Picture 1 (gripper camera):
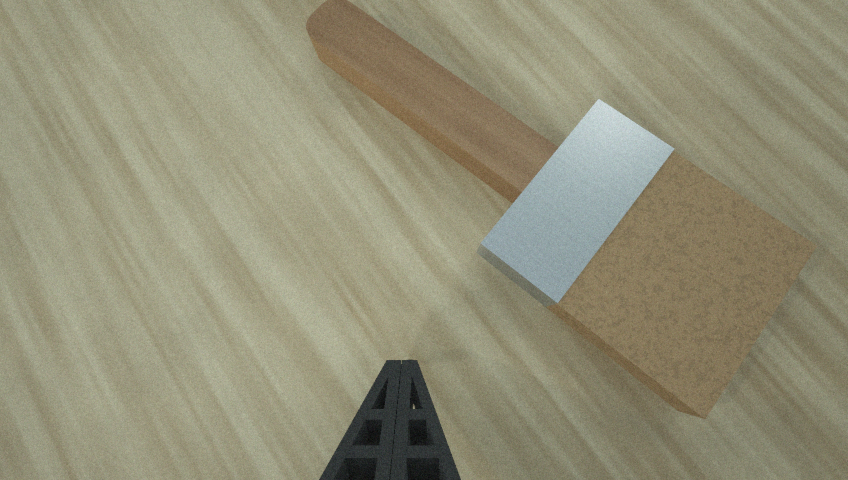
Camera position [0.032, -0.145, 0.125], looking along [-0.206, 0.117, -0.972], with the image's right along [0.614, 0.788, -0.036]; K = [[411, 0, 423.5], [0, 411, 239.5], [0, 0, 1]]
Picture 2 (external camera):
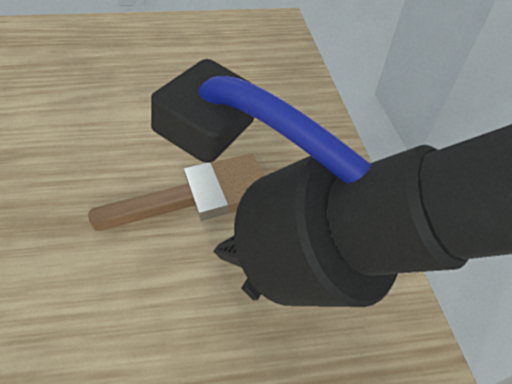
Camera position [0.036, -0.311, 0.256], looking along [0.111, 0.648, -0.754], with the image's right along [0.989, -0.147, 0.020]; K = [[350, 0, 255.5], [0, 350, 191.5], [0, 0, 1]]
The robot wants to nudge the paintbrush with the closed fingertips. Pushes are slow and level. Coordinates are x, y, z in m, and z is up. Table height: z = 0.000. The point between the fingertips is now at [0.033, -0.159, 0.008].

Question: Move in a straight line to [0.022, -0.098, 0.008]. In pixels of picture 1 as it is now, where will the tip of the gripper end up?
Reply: [542, 209]

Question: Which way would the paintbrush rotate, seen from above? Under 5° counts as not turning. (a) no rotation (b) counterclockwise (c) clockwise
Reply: a
